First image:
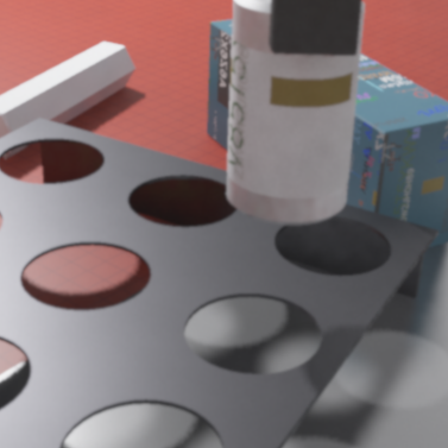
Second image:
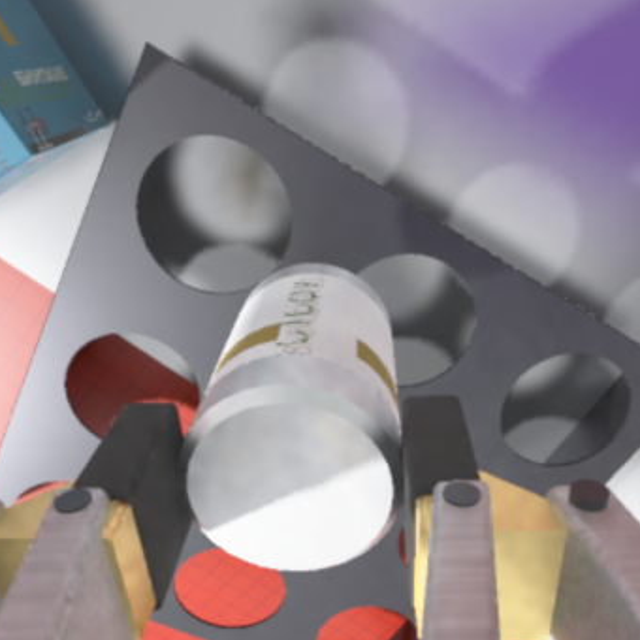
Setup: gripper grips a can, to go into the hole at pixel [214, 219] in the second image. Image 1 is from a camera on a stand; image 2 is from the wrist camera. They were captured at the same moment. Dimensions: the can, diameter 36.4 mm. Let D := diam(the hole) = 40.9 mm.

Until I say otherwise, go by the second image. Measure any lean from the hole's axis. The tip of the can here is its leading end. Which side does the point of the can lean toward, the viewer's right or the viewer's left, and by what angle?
The viewer's right, 3°
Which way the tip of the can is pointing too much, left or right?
It points too much to the right.
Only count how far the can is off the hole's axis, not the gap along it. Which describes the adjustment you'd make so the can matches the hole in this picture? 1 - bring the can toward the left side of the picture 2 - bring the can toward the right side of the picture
1
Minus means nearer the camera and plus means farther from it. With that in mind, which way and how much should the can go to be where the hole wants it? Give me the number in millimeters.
-11 mm
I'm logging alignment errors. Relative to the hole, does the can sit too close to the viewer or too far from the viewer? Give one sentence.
It sits too far from the viewer.
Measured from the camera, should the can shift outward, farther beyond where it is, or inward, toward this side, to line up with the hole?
Inward
